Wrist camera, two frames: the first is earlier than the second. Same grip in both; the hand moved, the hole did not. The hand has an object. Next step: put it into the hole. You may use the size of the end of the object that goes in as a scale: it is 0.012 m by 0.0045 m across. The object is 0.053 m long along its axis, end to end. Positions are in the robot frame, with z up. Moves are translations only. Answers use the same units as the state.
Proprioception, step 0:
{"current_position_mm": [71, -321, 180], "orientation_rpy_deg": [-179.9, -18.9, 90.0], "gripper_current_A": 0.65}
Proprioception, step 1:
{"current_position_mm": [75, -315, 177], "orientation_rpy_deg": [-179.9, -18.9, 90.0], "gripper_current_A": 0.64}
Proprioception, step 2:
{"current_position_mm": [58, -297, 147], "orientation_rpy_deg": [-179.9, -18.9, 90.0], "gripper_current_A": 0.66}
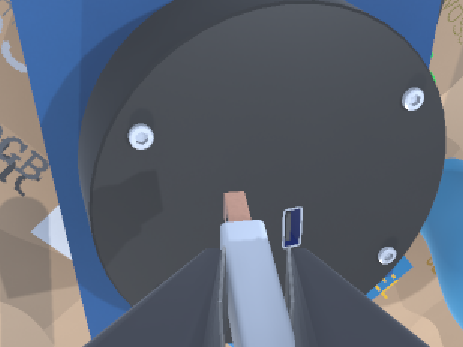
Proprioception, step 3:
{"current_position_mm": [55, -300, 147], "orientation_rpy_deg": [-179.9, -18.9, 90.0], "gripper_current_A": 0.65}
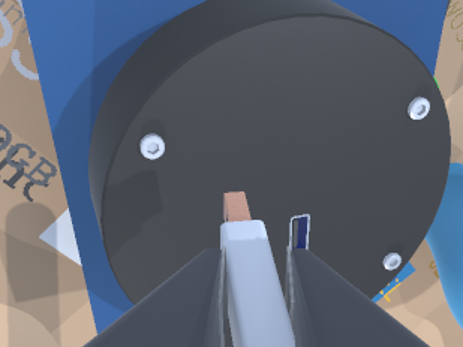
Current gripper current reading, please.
0.65 A

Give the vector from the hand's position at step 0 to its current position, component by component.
[-16, 21, -33]

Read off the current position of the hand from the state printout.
[55, -300, 147]

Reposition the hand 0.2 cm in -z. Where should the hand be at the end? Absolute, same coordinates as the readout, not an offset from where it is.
[55, -300, 145]
